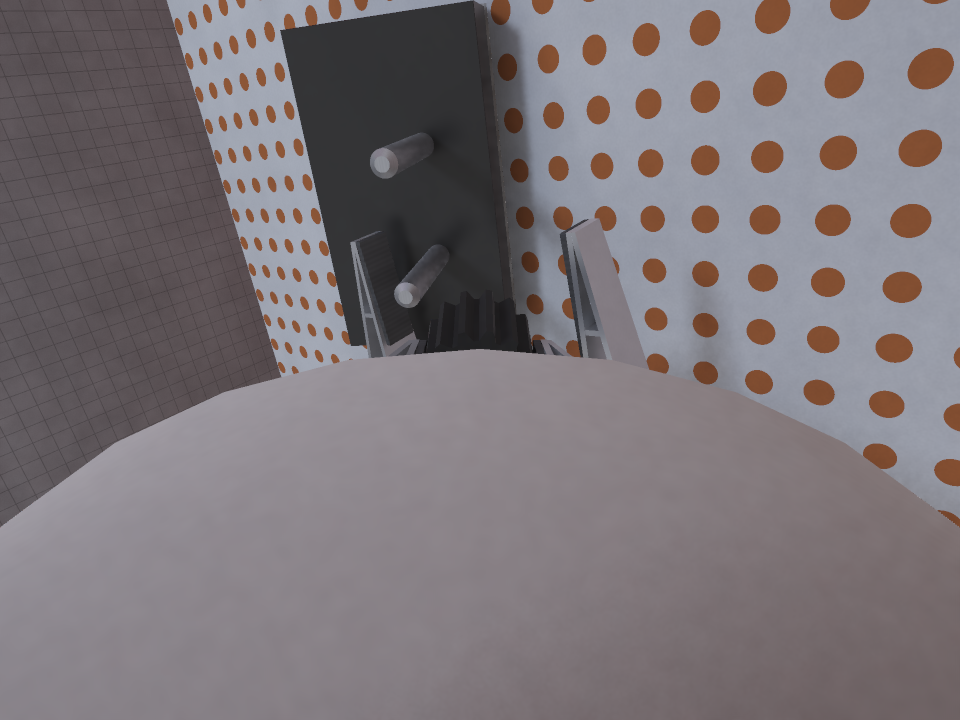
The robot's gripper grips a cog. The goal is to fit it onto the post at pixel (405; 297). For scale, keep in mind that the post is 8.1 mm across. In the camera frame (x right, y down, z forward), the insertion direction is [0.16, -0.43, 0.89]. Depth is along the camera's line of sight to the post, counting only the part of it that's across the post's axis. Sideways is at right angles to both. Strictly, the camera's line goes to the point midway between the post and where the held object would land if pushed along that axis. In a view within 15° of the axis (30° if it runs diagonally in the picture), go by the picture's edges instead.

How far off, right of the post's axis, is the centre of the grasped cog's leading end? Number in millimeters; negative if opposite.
23.0
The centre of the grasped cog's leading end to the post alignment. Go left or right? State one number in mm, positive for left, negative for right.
23.0
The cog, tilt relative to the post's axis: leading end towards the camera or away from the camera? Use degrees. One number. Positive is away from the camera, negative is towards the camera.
-1
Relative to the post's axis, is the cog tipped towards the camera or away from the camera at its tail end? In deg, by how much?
away, 1 degree
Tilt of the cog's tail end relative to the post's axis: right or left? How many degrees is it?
right, 11 degrees
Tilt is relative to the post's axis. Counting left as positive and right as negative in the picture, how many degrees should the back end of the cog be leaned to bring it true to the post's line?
11°
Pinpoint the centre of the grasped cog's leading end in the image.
(479, 335)
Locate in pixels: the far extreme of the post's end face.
(402, 303)
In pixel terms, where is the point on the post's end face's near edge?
(408, 291)
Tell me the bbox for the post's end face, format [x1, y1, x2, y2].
[398, 290, 412, 304]
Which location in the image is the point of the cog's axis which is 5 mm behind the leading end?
(479, 344)
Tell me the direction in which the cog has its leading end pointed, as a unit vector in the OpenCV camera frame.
[0.00, -0.54, 0.84]
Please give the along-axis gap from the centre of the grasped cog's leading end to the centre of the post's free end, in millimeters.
21.1 mm
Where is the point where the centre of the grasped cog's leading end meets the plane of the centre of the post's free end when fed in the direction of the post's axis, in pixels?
(491, 306)
